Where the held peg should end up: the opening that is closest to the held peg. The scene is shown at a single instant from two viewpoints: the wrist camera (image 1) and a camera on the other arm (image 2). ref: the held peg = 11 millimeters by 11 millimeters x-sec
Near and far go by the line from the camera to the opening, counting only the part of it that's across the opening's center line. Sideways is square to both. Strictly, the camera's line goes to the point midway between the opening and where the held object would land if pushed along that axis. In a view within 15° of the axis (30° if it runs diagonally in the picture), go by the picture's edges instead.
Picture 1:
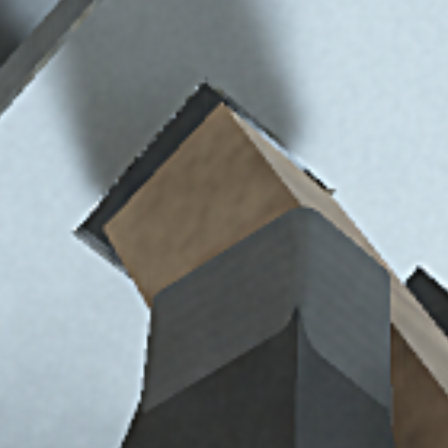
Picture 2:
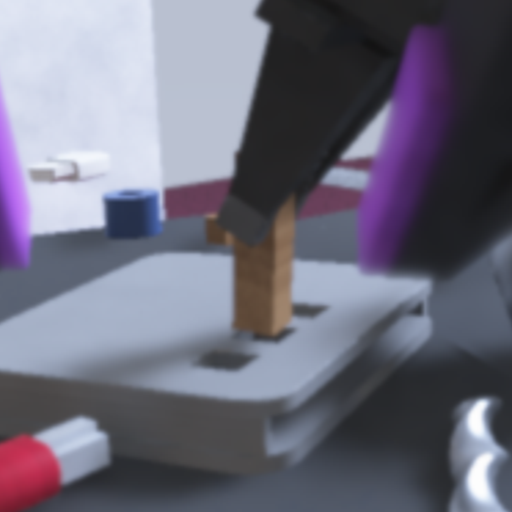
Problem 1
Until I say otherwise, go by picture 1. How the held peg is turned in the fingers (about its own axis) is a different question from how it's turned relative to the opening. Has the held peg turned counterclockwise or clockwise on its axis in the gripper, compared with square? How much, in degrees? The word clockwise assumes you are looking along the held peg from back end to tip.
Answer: 0°
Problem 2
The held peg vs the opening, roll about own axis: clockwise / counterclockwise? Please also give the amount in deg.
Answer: 0°
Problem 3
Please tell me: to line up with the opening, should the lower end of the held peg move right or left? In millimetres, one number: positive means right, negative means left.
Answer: -0.5
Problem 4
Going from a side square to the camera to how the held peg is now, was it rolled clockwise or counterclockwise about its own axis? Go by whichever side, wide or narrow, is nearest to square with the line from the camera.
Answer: counterclockwise
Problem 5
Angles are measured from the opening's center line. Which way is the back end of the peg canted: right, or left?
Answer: It's canted left.
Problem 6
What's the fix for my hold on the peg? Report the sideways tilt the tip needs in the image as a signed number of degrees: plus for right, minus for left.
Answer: -5°
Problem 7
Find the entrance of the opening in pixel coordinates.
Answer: (207, 210)
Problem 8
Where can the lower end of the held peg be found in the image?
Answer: (221, 213)
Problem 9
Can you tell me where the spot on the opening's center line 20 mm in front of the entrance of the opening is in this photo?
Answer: (330, 336)
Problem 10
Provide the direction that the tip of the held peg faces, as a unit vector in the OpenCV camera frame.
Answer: [-0.34, -0.31, 0.89]
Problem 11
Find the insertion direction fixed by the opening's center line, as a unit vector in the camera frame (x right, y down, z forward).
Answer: [-0.43, -0.27, 0.86]
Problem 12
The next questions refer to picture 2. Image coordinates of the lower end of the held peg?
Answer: (261, 325)
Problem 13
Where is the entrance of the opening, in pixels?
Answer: (264, 333)
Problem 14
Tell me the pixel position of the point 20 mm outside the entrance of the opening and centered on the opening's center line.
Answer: (261, 254)
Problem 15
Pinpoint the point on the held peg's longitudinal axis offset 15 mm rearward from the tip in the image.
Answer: (263, 267)
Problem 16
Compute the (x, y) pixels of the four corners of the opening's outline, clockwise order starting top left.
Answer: (230, 338), (252, 324), (297, 328), (277, 343)
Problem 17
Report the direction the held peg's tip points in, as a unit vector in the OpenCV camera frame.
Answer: [0.00, 0.89, 0.46]
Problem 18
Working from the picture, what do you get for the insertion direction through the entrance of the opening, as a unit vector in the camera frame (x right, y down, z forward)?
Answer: [0.05, 0.92, 0.39]
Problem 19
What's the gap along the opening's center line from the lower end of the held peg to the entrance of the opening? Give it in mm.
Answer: 2.2 mm
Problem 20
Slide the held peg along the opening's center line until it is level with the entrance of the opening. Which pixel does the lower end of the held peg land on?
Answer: (262, 333)
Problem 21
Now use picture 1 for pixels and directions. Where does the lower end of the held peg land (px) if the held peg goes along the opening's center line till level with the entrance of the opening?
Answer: (209, 201)
